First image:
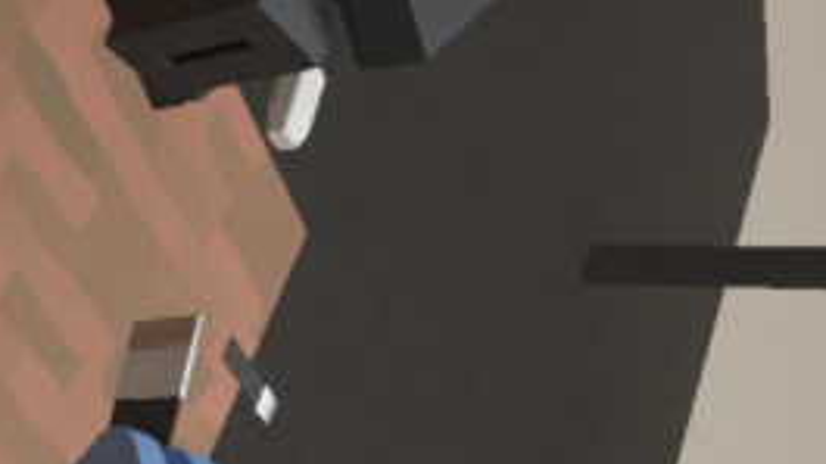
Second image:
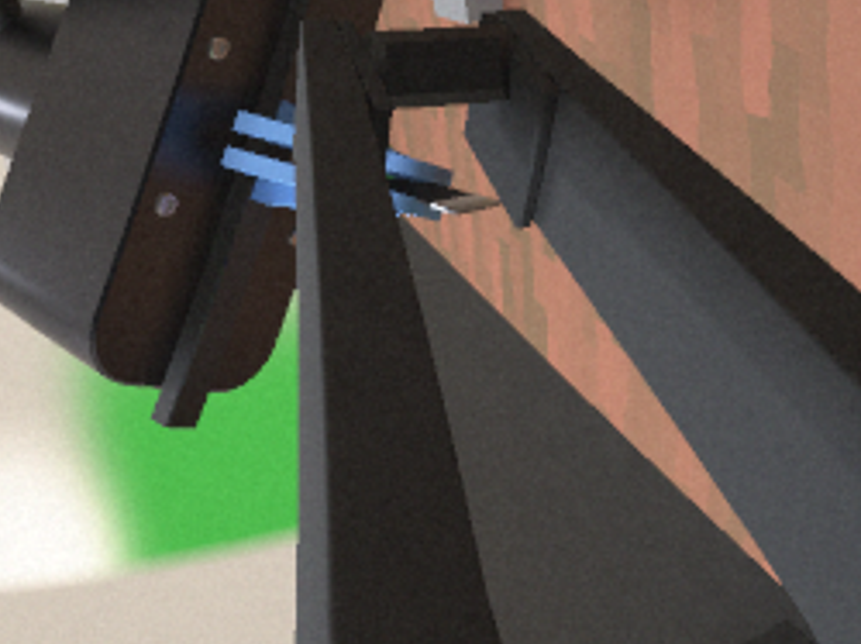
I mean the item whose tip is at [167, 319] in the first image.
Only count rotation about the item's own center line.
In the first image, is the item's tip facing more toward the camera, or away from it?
Away
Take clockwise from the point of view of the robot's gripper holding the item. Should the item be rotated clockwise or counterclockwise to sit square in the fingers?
Counterclockwise
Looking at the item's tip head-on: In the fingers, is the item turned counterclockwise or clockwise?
Counterclockwise
